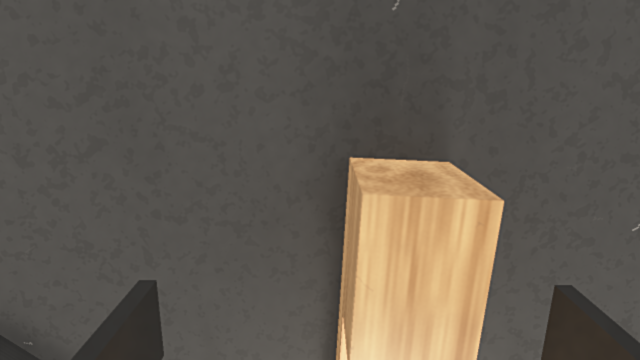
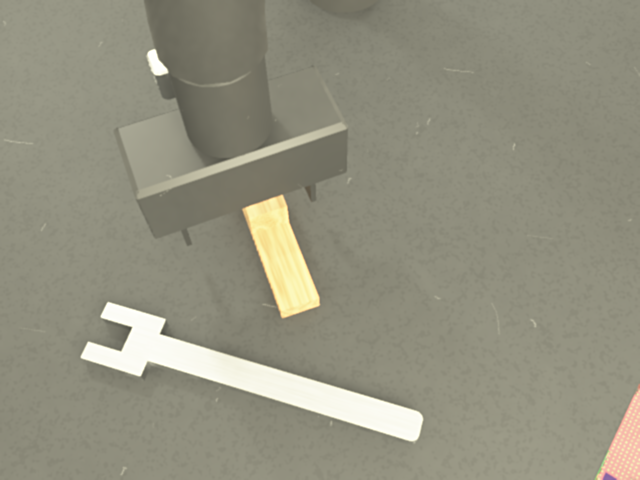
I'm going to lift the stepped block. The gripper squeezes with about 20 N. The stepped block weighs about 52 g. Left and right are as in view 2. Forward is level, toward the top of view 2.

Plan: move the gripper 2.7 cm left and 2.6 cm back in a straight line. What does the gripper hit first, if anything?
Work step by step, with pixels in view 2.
Path of the gripper's tip: (248, 212) to (212, 240)
Height above the table: 3.1 cm to 3.1 cm
After 2.2 cm, a finger hits the stepped block at (280, 192).
Answer: The stepped block
